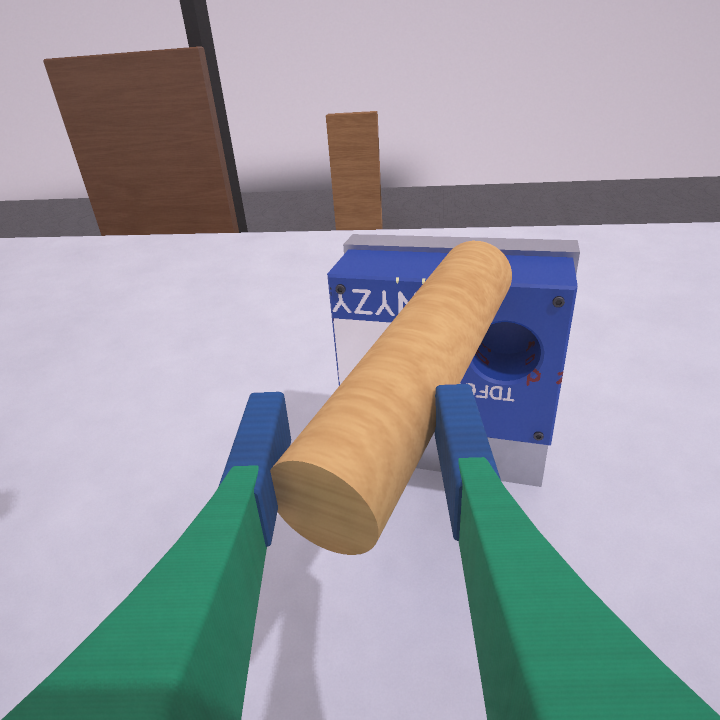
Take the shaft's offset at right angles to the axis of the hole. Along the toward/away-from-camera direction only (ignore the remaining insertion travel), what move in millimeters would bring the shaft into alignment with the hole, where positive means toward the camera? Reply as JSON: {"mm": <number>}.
{"mm": -31.6}
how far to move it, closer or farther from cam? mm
farther, 31.6 mm
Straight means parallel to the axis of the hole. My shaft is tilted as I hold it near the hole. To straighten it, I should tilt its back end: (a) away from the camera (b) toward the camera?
b
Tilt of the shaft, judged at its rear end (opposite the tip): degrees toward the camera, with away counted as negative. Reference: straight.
-3°
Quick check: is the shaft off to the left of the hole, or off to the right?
It's off to the left.
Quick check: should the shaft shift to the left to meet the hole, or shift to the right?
It should shift to the right.
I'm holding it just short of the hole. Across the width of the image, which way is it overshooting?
To the left.
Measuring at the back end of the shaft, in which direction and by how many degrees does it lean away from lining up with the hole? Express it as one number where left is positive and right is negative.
+10°
